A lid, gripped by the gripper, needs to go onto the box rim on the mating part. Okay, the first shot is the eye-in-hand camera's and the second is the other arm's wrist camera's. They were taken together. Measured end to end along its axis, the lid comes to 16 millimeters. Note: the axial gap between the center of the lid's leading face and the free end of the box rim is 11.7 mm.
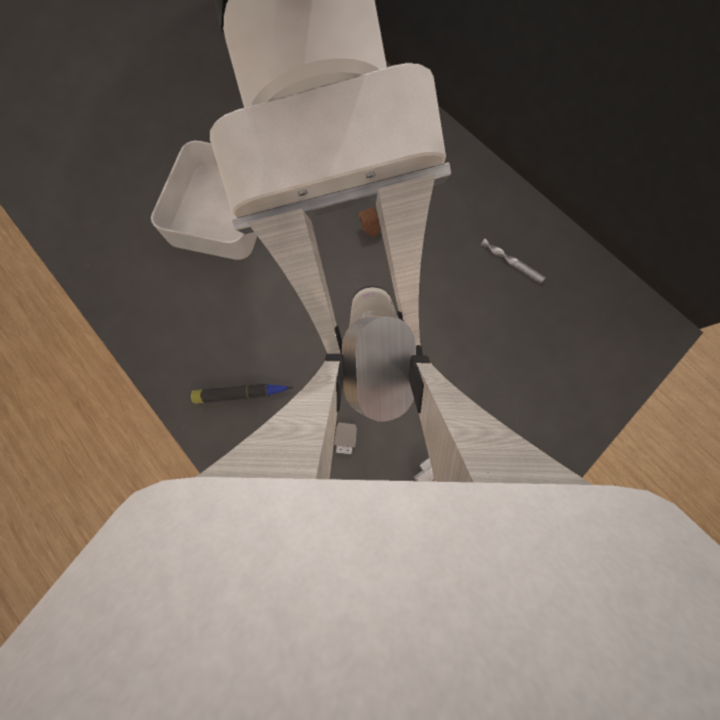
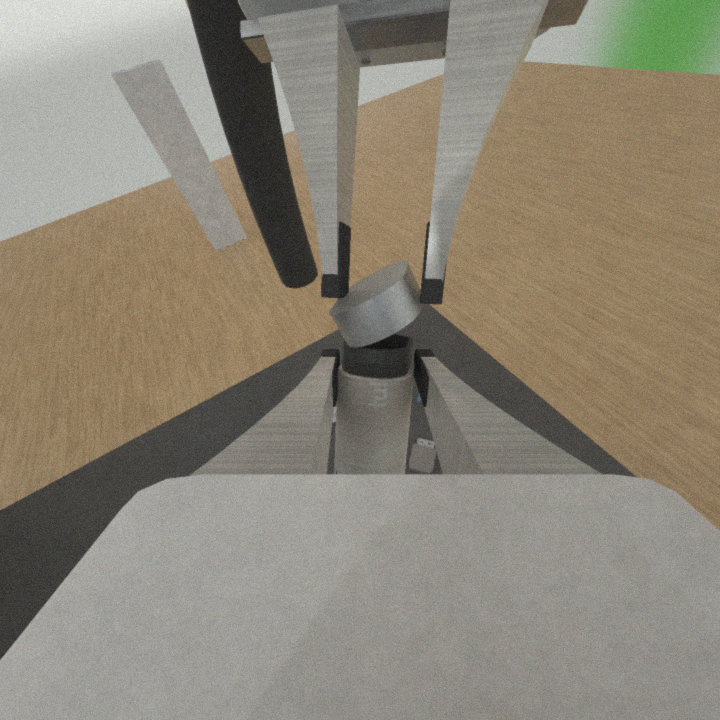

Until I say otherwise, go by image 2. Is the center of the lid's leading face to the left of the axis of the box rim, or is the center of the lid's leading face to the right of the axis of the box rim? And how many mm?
2 mm right
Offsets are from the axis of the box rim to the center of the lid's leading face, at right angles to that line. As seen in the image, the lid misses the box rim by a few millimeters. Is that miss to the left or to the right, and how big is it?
To the right, 2 mm
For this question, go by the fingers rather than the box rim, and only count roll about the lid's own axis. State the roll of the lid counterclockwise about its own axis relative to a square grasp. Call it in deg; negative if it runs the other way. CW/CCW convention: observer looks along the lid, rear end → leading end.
4
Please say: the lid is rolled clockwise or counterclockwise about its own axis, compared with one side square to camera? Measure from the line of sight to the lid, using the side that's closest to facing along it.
clockwise
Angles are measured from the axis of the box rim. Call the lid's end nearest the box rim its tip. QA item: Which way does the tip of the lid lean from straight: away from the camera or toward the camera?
The tip leans 13° away from the camera.
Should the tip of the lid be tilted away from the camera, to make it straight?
No
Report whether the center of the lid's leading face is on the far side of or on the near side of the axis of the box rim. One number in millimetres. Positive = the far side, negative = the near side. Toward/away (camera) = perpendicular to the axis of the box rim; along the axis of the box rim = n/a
-6
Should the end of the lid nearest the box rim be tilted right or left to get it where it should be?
left
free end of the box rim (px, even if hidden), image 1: [376, 365]
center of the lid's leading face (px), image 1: [371, 365]
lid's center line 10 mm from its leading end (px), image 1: [381, 368]
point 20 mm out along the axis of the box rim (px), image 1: [377, 381]
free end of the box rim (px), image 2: [380, 340]
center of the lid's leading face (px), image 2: [386, 316]
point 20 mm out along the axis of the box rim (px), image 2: [383, 296]
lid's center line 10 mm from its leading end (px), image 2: [375, 296]
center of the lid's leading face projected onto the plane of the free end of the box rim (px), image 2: [384, 342]
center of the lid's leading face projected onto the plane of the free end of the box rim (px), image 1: [371, 356]
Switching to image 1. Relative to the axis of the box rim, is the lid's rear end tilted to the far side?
no
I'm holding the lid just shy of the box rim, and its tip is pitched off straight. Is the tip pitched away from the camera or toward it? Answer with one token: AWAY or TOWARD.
AWAY
